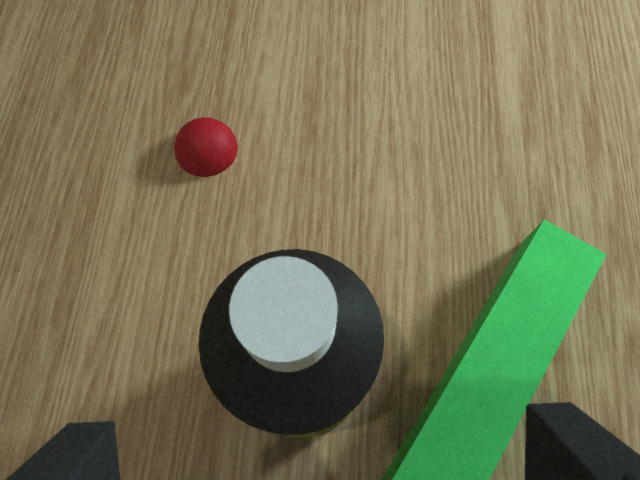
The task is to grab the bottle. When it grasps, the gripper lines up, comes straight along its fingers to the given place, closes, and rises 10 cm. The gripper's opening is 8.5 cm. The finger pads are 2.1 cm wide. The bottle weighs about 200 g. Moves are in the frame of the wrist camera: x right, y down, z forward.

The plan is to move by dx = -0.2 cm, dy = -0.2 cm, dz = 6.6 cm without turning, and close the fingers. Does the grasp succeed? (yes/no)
yes

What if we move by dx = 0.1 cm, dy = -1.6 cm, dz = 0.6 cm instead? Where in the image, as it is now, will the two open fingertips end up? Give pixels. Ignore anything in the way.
(135, 385) and (520, 369)

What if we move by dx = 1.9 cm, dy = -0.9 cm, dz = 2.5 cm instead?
(230, 388) and (559, 374)

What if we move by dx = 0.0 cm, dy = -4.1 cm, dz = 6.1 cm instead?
(191, 260) and (451, 250)
